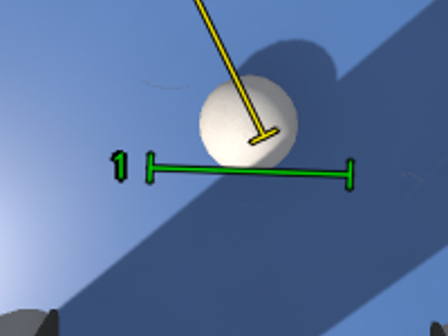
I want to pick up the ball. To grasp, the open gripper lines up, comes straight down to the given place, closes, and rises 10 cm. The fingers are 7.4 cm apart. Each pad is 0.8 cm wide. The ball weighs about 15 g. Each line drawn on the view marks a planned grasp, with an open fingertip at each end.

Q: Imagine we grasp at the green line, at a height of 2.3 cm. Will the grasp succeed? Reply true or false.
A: false
